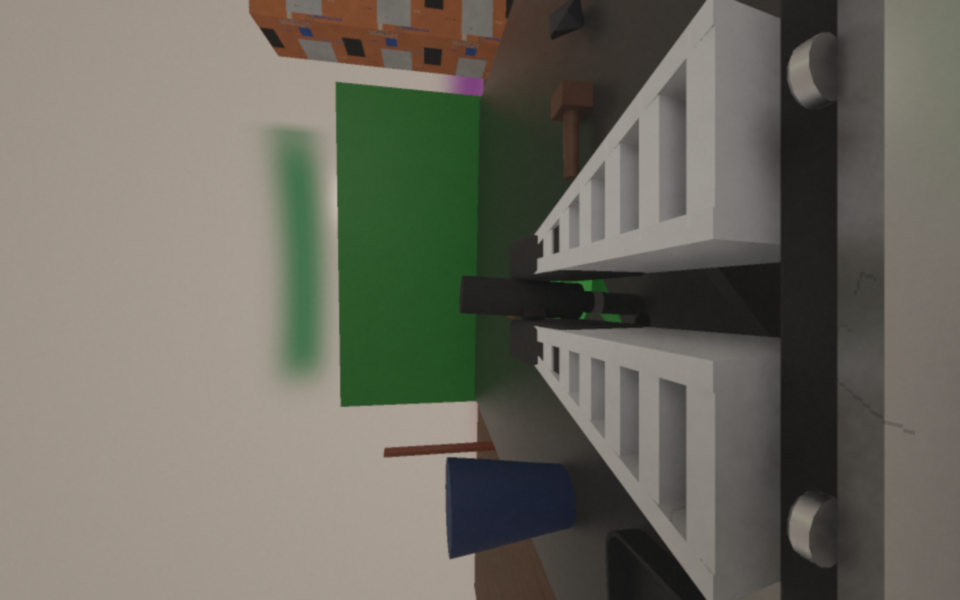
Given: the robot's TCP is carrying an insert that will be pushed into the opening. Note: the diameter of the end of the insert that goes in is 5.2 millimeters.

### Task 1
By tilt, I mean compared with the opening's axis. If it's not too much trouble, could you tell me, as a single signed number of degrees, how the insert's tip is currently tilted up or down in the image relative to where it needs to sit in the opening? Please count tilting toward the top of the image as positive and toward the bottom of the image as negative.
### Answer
-3°
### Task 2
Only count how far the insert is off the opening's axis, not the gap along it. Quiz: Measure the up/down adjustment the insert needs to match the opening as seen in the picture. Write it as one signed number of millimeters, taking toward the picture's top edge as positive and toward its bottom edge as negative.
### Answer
-4.3 mm
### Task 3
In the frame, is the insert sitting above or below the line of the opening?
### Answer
Above
